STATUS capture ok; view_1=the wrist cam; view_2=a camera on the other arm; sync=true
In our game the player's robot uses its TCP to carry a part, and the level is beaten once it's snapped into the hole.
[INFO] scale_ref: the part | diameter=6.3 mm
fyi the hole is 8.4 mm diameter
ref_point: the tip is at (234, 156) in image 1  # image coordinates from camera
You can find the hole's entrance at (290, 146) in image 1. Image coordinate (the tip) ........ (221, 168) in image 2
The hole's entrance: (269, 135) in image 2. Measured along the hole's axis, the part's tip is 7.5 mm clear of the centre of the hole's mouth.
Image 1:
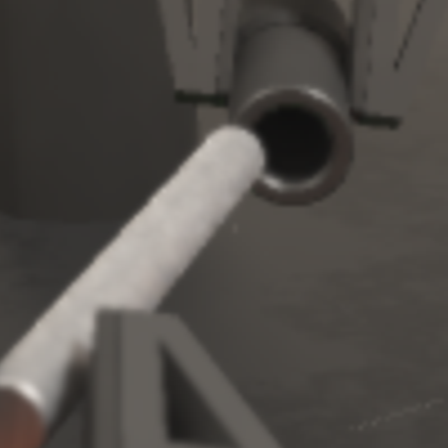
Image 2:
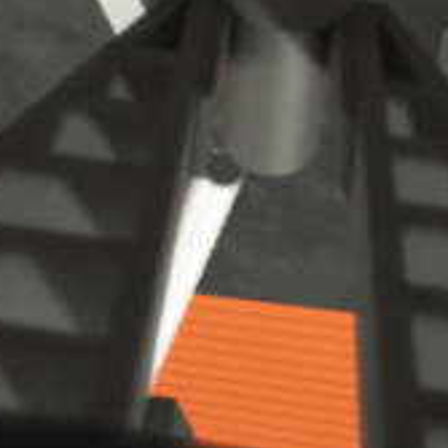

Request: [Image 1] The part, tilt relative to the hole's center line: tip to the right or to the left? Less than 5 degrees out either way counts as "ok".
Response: right

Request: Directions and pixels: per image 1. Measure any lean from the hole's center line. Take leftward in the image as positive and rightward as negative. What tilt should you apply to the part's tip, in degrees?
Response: 12°

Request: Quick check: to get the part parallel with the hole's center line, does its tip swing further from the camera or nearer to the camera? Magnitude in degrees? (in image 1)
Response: nearer, 2 degrees

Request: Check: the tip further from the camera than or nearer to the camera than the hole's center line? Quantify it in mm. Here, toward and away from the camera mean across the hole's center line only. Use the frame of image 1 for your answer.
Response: nearer, 1.1 mm

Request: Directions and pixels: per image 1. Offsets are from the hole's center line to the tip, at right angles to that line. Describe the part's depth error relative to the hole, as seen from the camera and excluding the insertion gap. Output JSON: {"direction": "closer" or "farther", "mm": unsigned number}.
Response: {"direction": "closer", "mm": 1.1}

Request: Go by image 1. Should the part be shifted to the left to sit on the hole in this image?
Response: No

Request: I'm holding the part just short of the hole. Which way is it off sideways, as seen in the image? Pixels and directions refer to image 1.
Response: Left.
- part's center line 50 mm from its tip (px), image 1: (103, 309)
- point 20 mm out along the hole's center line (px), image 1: (294, 206)
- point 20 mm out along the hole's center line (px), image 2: (258, 229)
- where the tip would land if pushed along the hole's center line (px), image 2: (224, 132)
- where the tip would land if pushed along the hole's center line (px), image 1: (234, 135)
